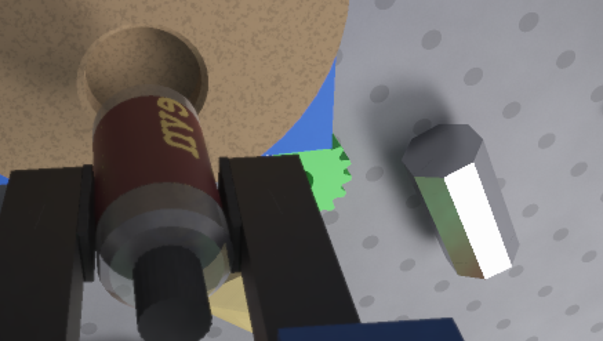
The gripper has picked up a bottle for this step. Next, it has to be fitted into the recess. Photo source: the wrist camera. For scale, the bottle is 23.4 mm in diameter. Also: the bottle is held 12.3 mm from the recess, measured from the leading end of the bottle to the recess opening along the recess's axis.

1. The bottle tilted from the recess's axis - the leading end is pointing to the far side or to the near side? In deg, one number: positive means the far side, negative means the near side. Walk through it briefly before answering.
If it were straight, the bottle would be seen about 31° from end-on
It's seen about 31° from end-on
Its back end leans 31 - 31 = 0°
Final answer: 0
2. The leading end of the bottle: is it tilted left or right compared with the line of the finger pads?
left
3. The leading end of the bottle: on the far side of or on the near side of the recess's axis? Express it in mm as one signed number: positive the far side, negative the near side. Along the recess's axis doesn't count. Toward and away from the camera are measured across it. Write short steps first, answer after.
Leading end at [145, 127], recess at [143, 85]
Gap along the axis ≈ 12.3 mm
Pushed straight in, it lands at [144, 100]
Its miss has a component of 15.0 px to the far side
Scale that way ≈ 3.85 px/mm
Offset = 15.0 / 3.85 = 3.9 mm
Final answer: 3.9
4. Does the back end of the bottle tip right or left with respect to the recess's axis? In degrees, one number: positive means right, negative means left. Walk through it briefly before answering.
Leading end at [145, 127]
50 mm back along its center line: [169, 285]
If it were straight, that would be at [152, 284]
The difference has a component of 17.0 px right
At about 6.11 px/mm, that's 17.0 / 6.11 = 2.8 mm
Its back end leans asin(2.8 / 50) = 3° that way, so its leading end points left
Final answer: 3
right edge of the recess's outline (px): [201, 84]
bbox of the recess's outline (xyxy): [83, 29, 201, 136]
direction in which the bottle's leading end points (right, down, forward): [-0.12, -0.60, 0.79]
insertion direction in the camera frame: [-0.06, -0.60, 0.80]
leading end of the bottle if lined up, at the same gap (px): [144, 112]
